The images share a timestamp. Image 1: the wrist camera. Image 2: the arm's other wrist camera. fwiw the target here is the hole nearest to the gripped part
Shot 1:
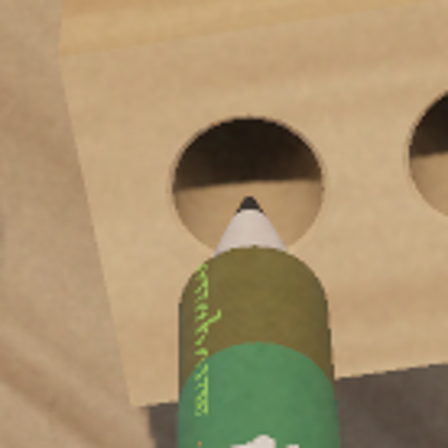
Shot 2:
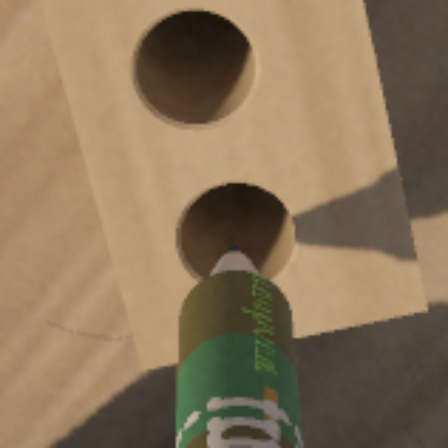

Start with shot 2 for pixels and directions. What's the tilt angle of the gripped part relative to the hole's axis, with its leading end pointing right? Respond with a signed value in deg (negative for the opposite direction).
0
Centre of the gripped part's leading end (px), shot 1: (249, 202)
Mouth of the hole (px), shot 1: (248, 192)
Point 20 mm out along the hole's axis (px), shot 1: (252, 306)
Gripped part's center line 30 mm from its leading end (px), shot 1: (256, 386)
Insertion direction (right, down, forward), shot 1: [-0.03, -0.61, 0.80]
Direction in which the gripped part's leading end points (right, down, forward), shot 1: [-0.03, -0.61, 0.79]
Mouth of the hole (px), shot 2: (237, 238)
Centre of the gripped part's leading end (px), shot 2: (234, 249)
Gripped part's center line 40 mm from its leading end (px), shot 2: (238, 417)
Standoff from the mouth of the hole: 3 mm
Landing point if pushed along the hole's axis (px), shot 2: (233, 238)
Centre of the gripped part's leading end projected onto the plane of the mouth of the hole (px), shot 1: (248, 187)
